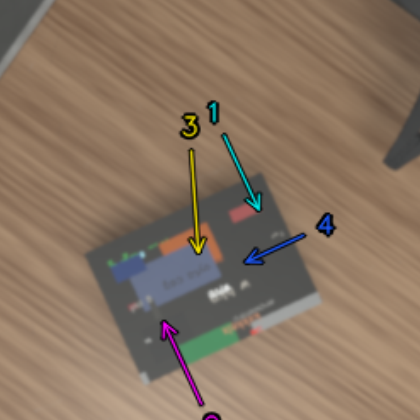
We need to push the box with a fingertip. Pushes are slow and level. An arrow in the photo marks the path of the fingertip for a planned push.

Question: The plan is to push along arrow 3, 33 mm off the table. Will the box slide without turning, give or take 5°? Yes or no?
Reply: Yes
